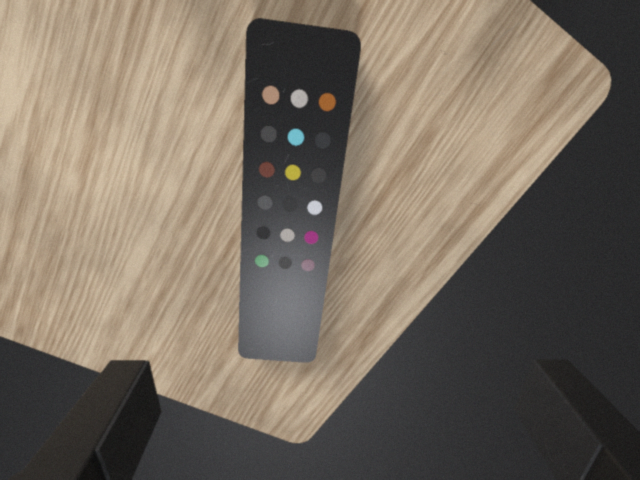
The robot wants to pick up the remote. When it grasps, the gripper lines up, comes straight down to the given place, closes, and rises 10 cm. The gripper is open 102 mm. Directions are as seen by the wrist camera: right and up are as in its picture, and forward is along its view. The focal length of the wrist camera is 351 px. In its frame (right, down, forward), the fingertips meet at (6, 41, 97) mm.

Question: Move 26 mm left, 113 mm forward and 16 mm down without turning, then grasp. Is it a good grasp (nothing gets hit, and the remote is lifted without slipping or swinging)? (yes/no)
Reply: yes

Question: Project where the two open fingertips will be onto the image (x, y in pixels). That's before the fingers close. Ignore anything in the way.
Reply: (200, 334) and (371, 334)

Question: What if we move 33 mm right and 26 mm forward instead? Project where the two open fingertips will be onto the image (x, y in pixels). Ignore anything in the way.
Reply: (286, 355) and (572, 355)

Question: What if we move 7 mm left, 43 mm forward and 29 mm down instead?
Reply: (187, 414) and (442, 413)

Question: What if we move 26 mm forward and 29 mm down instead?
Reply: (191, 440) and (480, 437)

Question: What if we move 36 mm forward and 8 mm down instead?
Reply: (201, 366) and (468, 366)

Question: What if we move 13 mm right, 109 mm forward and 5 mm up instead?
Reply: (265, 300) and (437, 301)
